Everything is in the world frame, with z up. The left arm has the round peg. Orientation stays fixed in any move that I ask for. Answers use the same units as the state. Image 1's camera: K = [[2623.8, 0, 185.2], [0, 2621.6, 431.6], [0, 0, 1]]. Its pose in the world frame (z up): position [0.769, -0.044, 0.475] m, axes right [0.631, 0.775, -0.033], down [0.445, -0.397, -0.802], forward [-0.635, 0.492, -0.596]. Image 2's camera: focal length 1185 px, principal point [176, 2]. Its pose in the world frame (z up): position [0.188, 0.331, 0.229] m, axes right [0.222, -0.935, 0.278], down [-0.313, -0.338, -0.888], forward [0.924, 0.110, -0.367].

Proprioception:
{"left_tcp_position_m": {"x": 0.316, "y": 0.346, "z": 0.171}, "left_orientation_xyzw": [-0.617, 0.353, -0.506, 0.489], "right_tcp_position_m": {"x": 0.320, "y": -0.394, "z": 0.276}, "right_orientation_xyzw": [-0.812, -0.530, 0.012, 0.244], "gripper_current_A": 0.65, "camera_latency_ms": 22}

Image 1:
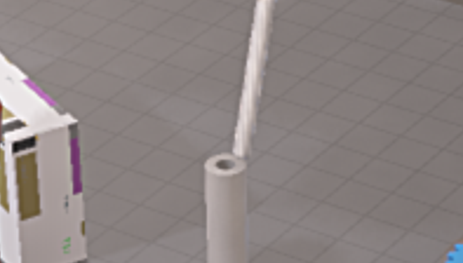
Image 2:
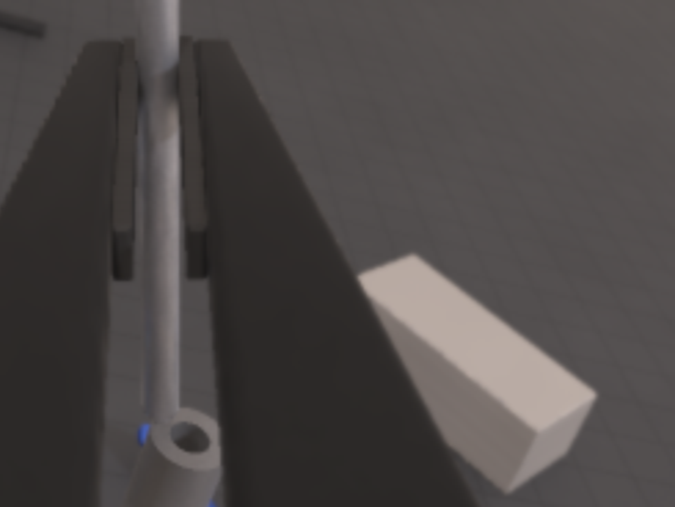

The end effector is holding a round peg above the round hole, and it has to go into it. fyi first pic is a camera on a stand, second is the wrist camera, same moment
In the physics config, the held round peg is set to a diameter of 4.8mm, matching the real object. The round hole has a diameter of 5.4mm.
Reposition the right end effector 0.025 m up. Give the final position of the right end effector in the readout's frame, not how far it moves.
{"x": 0.320, "y": -0.394, "z": 0.301}
